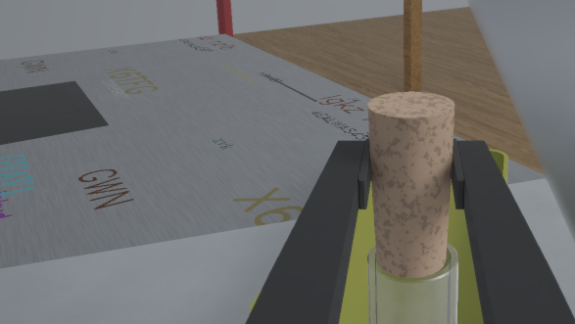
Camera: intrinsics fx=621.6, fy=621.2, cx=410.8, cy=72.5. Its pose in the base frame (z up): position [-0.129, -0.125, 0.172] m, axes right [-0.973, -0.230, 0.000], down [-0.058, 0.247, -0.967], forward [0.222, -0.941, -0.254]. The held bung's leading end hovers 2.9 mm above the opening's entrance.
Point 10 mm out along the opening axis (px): (412, 220)
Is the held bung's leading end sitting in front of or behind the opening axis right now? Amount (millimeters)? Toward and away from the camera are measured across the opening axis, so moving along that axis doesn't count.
In front, 6.1 mm
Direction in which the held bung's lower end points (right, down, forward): [0.00, 0.97, 0.25]
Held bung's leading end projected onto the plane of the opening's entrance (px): (411, 268)
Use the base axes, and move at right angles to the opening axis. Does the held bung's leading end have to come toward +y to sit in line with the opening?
No
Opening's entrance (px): (412, 255)
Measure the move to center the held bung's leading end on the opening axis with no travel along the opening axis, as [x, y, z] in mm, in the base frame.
[1.0, -6.1, 0.0]
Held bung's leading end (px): (411, 258)
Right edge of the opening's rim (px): (450, 255)
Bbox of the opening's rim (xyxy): [374, 236, 450, 276]
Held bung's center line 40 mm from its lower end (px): (411, 105)
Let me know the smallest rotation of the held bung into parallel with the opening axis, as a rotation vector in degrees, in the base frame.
[0, 0, 0]
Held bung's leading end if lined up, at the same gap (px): (412, 245)
